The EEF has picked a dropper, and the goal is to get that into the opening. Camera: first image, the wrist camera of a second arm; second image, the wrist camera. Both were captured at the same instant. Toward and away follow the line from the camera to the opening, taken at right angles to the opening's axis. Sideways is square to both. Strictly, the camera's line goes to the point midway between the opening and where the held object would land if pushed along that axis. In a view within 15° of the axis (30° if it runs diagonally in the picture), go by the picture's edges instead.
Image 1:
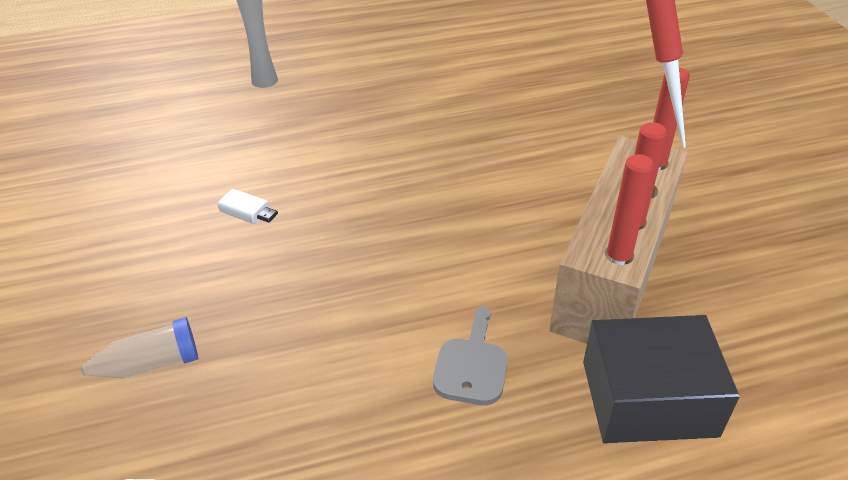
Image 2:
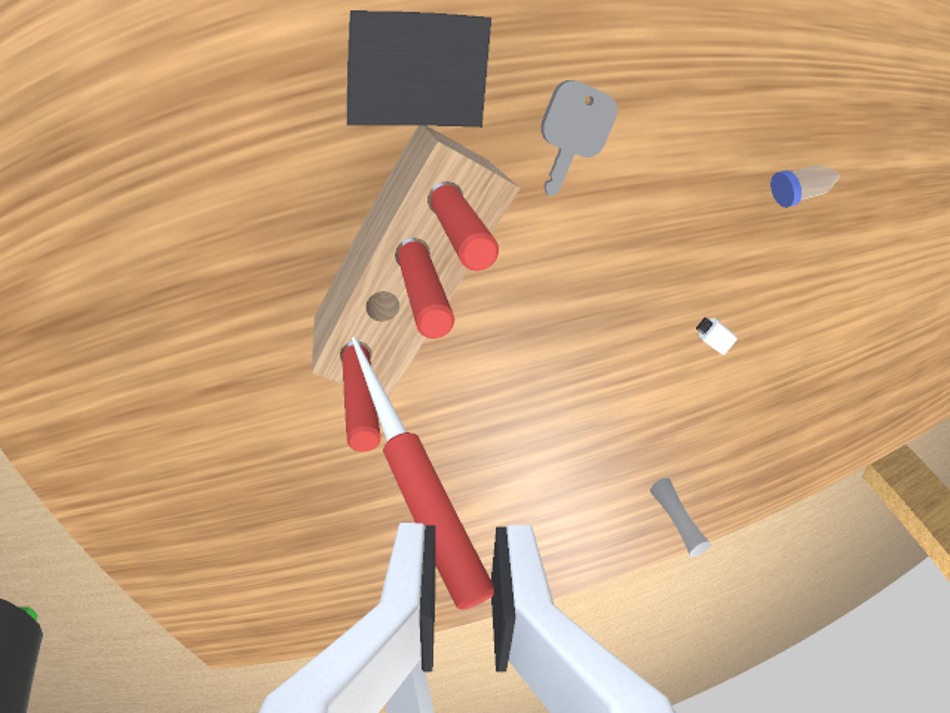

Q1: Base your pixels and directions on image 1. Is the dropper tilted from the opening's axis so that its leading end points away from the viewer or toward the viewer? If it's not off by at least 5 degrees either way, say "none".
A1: toward
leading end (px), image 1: [684, 147]
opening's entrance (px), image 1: [644, 190]
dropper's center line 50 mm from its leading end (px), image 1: [664, 24]
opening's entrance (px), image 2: [382, 306]
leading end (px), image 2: [353, 338]
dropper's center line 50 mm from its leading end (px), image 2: [419, 484]
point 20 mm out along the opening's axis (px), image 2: [388, 337]
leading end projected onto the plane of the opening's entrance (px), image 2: [350, 300]
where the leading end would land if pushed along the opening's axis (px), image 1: [671, 193]
